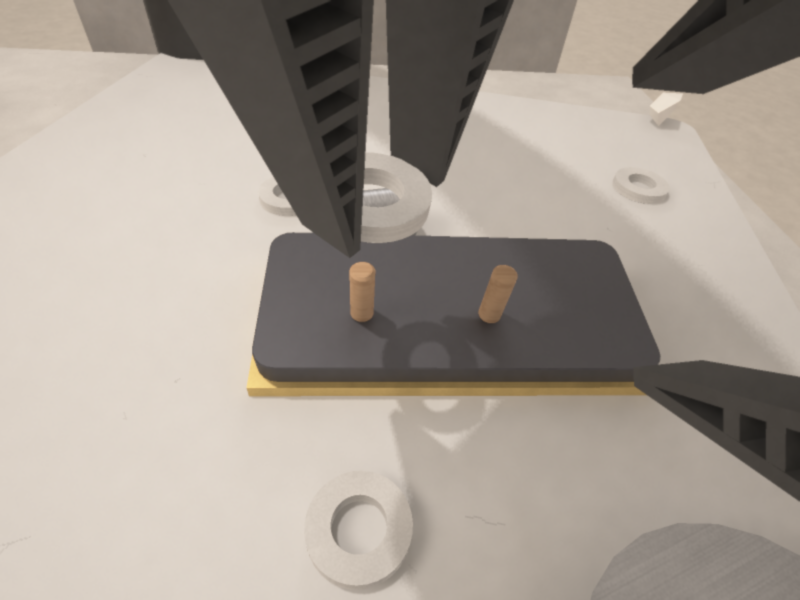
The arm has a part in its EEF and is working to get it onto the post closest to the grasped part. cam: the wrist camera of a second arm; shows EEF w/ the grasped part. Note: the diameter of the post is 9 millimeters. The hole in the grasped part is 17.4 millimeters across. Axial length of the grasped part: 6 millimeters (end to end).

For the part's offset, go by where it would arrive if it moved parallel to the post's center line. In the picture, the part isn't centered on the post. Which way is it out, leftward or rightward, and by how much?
Rightward, 2.4 mm

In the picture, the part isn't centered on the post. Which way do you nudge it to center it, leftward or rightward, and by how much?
Leftward, 2.4 mm

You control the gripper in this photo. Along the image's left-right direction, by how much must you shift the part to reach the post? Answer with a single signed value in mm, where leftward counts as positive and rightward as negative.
+2.4 mm

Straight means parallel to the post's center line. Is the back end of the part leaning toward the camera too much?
No

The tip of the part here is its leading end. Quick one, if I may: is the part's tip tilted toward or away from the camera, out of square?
Toward

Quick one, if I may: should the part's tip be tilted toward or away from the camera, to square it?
Away

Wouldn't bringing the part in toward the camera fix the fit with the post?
No

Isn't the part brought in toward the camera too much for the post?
Yes

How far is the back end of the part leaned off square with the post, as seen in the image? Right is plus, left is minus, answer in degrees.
3°
